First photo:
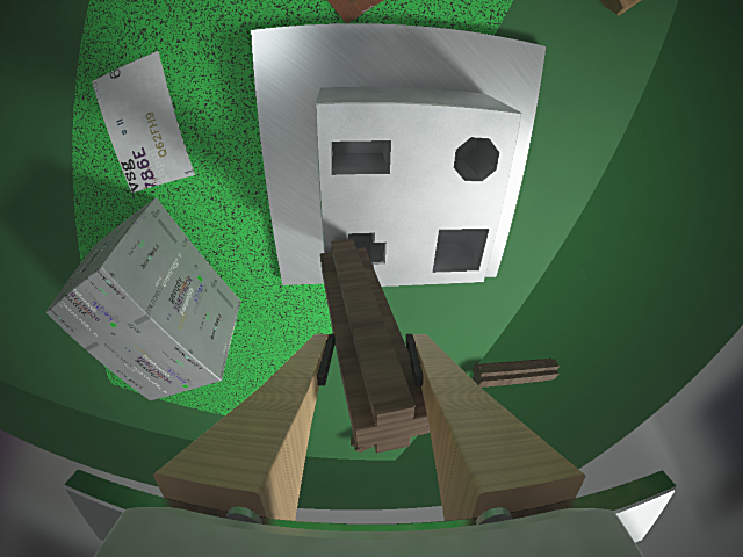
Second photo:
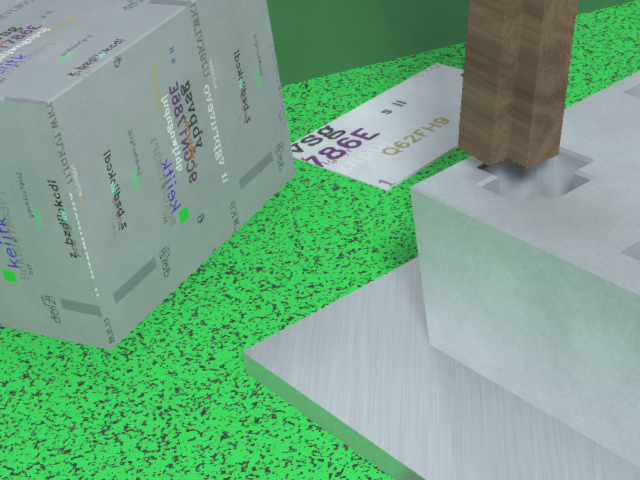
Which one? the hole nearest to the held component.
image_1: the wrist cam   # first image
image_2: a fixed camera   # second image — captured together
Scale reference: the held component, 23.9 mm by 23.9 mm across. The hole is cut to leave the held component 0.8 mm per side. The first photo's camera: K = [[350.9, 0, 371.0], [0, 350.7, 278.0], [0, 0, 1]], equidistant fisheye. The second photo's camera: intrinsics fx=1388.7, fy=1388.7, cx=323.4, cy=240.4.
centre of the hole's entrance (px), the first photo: (360, 254)
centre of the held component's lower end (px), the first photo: (343, 259)
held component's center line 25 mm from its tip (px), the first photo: (350, 285)
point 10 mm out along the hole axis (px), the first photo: (361, 265)
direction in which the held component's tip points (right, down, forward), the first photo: [-0.21, -0.54, 0.82]
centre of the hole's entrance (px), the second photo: (535, 172)
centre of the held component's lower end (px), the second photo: (507, 144)
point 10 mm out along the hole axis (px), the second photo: (532, 136)
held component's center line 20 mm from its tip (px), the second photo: (515, 72)
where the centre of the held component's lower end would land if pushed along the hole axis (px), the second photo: (509, 160)
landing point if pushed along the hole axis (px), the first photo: (343, 254)
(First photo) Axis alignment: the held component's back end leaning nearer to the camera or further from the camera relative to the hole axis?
nearer
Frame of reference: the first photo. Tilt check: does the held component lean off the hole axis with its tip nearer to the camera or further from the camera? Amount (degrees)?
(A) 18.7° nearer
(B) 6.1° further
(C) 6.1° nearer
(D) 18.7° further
B
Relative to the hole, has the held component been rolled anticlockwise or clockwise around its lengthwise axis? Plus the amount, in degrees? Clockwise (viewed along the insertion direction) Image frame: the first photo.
anticlockwise, 1.2°
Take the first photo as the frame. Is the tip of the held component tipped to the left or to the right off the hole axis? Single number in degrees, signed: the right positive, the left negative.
-7.3
